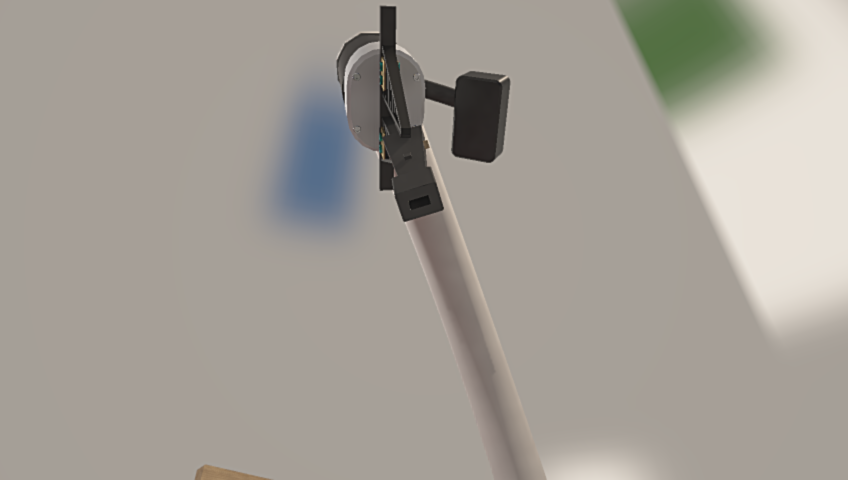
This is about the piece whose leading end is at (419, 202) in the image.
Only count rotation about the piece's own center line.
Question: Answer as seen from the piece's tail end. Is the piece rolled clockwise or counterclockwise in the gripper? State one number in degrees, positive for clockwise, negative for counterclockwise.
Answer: +18
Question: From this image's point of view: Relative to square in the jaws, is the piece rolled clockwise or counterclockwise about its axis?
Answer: Counterclockwise
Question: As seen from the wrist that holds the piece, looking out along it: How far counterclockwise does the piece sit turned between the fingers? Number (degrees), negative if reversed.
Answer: -18
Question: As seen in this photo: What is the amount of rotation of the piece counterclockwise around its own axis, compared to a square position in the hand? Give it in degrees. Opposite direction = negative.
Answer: +18
